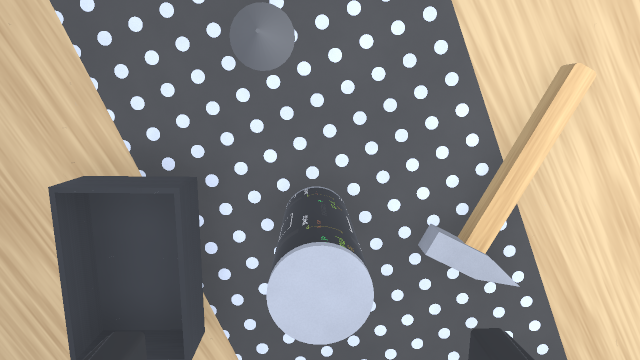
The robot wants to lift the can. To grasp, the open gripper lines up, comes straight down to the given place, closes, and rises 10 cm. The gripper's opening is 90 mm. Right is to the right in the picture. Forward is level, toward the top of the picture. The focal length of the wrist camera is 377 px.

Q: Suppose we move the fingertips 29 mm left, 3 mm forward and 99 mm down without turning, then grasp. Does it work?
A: No
